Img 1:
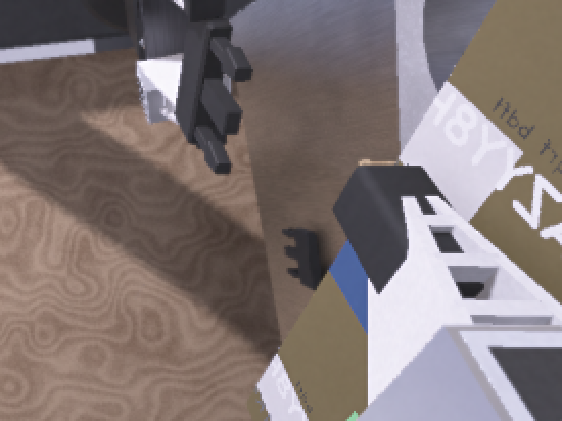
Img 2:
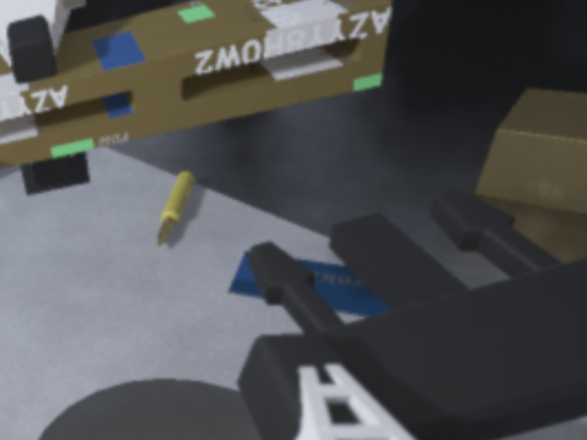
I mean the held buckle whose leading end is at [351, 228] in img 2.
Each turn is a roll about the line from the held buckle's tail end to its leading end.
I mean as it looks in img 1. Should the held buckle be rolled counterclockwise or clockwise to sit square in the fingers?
Counterclockwise

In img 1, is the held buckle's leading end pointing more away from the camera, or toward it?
Toward

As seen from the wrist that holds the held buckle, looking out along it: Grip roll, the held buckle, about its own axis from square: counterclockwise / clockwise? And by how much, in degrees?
13° counterclockwise

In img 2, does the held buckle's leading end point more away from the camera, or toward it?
Away

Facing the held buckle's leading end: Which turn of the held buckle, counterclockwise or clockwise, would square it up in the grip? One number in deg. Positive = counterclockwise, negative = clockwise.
+13
